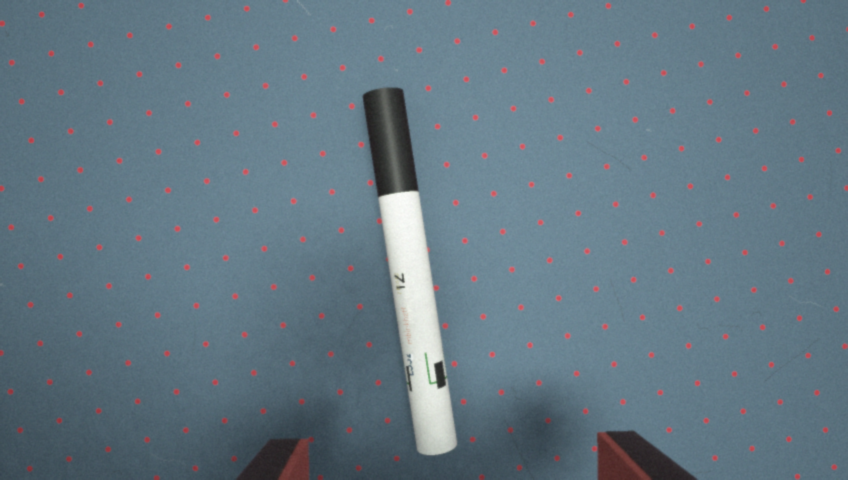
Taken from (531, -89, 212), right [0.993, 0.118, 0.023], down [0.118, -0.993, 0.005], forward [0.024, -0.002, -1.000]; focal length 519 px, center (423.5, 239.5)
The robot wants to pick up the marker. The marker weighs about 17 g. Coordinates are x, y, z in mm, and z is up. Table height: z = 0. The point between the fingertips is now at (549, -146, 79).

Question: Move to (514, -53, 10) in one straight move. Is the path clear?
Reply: Yes.

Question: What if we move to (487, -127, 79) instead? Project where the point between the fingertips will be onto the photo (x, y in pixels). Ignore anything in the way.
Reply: (219, 366)

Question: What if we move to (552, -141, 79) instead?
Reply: (466, 449)
